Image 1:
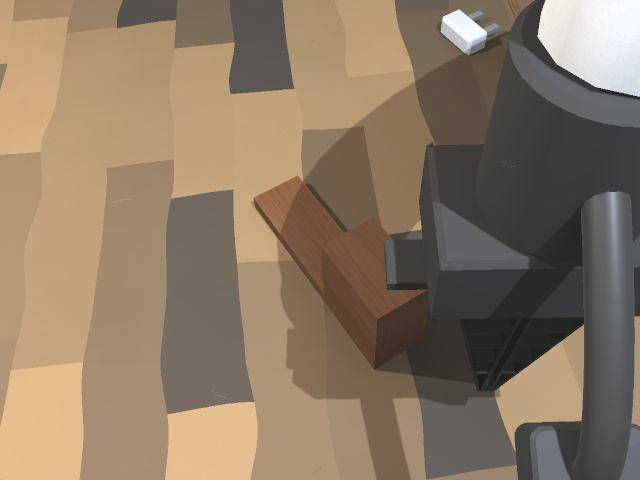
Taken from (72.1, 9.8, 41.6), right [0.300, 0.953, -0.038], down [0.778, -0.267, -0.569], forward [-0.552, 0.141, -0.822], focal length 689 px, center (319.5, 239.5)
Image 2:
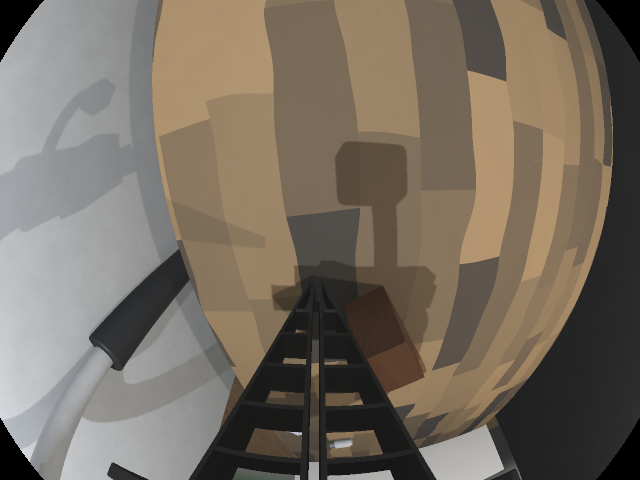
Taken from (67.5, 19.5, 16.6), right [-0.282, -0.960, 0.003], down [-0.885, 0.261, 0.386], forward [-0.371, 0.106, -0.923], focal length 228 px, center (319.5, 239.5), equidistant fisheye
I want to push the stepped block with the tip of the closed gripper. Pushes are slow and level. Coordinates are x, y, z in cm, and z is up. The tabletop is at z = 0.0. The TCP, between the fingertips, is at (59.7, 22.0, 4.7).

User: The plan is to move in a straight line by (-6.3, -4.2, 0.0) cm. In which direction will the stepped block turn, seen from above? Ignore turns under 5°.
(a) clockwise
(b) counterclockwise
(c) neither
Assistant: a

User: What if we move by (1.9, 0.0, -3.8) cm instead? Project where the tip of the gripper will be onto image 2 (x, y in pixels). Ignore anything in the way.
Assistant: (309, 238)

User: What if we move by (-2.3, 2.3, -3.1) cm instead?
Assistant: (298, 294)

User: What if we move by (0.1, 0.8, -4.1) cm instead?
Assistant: (306, 259)
